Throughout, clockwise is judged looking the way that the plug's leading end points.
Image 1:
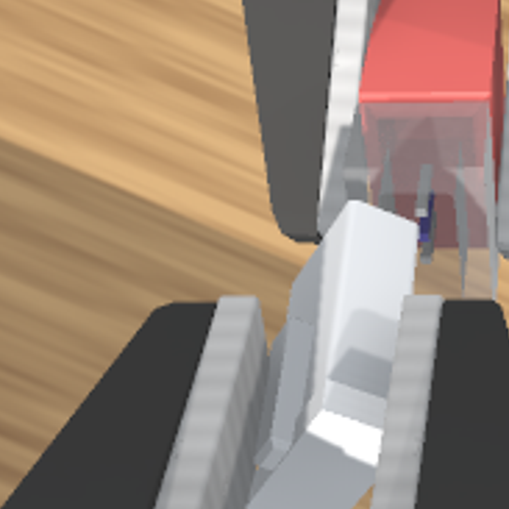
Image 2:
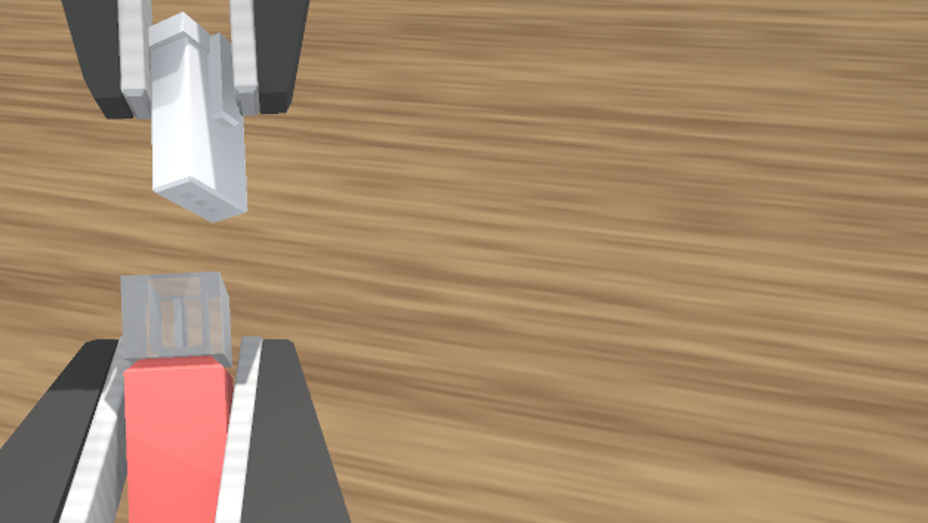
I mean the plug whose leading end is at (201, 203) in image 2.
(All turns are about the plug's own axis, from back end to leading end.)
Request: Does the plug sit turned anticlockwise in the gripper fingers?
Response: No
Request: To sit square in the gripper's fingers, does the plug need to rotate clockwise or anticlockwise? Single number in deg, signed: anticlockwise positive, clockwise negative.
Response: 32
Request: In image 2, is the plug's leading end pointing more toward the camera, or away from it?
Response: Toward
